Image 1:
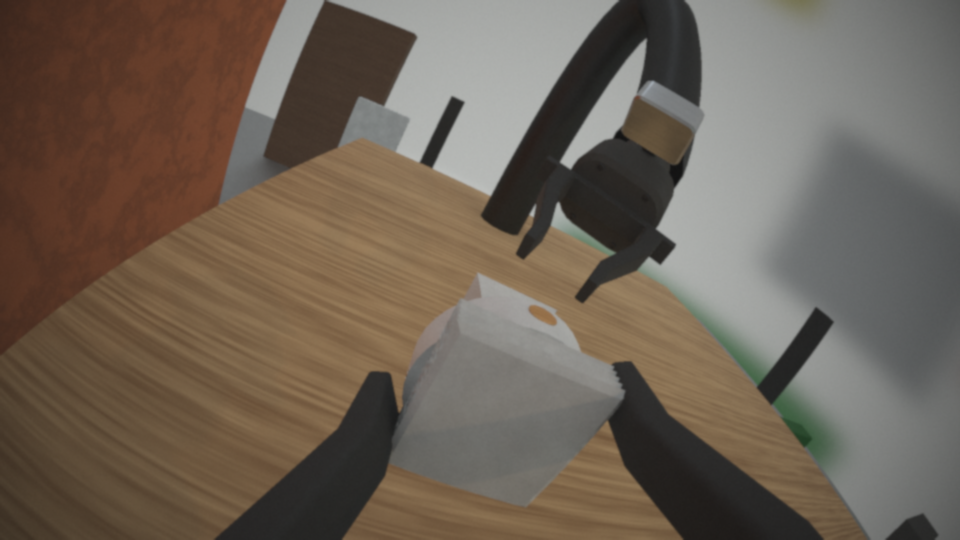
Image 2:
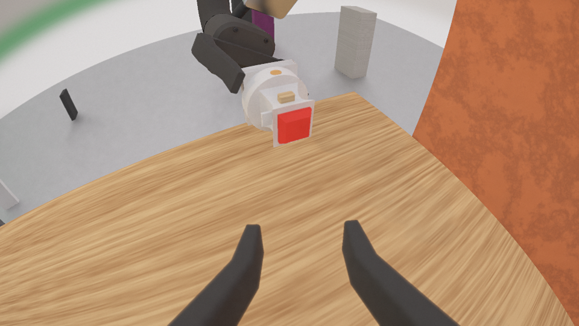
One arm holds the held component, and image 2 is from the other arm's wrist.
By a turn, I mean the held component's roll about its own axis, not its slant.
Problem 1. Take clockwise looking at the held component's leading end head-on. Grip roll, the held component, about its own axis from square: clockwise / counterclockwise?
Counterclockwise
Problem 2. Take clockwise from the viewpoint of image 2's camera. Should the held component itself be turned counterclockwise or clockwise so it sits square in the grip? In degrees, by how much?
29° clockwise
